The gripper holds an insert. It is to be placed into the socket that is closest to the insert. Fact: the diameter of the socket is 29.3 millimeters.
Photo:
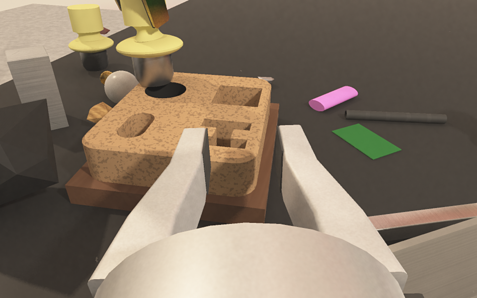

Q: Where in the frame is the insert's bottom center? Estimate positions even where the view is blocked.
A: (155, 81)
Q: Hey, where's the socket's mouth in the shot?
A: (165, 89)
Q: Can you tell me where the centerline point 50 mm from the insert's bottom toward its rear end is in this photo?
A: (144, 9)
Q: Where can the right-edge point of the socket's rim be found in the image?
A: (186, 88)
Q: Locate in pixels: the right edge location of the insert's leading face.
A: (171, 80)
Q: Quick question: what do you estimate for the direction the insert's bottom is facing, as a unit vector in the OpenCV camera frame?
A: [0.03, 0.87, 0.48]
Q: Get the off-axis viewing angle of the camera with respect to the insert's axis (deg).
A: 72.7 degrees
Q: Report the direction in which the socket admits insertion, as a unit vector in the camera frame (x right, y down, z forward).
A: [-0.01, 0.84, 0.54]
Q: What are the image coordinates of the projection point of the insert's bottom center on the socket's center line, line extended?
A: (165, 88)
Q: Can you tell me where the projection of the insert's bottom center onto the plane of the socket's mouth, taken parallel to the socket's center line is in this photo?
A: (155, 83)
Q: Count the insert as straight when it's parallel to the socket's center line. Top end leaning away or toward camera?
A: away
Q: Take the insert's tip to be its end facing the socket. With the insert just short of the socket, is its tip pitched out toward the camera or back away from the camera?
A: Out toward the camera
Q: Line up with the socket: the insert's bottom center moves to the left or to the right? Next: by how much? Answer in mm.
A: Right, 6.5 mm
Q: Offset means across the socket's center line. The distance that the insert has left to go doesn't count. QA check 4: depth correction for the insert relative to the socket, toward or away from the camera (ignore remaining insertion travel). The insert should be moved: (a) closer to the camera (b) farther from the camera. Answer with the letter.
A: a
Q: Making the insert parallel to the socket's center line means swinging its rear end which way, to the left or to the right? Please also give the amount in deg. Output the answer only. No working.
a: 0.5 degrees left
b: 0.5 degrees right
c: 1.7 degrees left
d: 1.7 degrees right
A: d
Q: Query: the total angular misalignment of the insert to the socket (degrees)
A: 4.6 degrees
